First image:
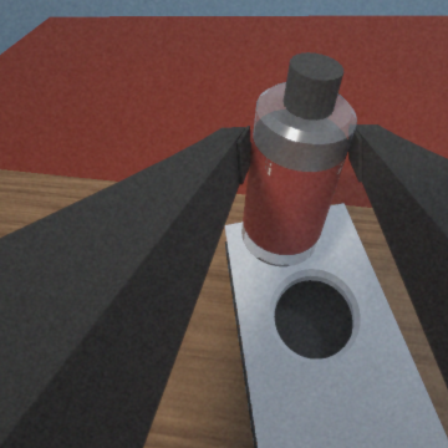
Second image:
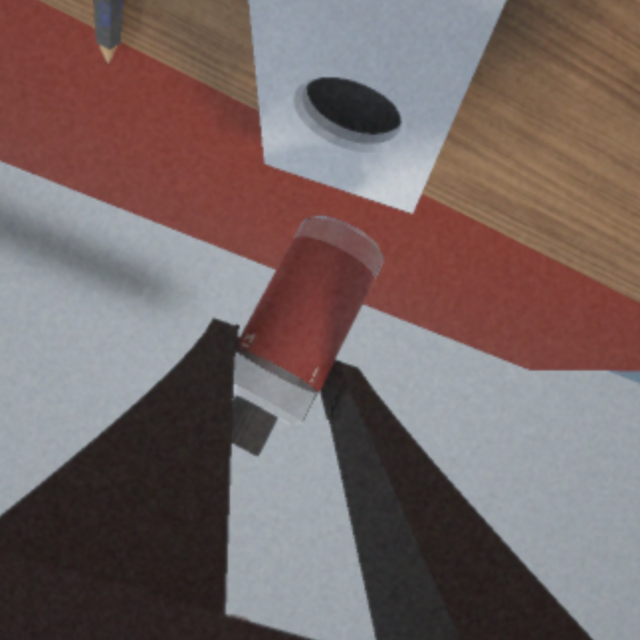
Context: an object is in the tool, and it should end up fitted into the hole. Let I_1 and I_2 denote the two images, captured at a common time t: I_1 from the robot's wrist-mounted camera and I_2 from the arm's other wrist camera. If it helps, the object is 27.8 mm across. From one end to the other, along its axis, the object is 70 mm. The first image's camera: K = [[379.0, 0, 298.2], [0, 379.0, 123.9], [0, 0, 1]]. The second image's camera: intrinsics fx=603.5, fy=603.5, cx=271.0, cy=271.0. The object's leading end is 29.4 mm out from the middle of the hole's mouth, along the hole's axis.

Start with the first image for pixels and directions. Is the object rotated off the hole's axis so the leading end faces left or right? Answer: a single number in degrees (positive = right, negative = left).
-5

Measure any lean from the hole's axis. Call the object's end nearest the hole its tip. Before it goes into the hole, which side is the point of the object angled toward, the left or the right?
It's angled toward the left.

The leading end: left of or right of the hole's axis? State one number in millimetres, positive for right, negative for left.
-17

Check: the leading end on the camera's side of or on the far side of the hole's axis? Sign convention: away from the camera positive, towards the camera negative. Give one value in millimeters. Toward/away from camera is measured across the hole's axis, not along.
12

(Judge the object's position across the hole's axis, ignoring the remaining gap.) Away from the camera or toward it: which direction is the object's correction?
Toward the camera.

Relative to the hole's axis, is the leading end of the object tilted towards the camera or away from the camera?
Towards

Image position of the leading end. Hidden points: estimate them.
(279, 234)

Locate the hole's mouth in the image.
(314, 312)

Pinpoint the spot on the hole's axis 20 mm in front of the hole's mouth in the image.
(320, 287)

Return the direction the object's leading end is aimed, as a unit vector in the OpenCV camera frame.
[-0.16, 0.78, 0.60]

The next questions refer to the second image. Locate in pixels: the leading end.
(345, 237)

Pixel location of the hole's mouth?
(348, 117)

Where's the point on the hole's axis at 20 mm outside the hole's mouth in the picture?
(325, 173)

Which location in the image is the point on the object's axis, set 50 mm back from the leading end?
(269, 382)

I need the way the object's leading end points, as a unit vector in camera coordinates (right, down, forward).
[0.47, -0.85, 0.24]

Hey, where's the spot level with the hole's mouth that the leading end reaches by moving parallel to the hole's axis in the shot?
(375, 158)

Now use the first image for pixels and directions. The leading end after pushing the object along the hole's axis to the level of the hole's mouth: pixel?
(277, 275)

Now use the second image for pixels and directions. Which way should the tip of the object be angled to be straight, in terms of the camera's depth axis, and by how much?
Away from the camera, 2°
